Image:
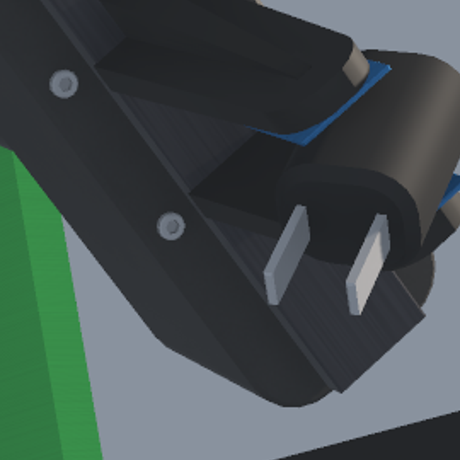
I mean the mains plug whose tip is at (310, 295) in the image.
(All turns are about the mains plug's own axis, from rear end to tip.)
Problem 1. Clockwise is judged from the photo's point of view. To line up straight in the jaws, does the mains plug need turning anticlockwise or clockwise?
Anticlockwise

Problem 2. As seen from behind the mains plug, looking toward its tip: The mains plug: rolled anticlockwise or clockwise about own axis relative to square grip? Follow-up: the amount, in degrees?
Anticlockwise, 27°

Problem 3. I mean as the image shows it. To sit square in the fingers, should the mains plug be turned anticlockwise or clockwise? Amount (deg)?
Anticlockwise, 27°
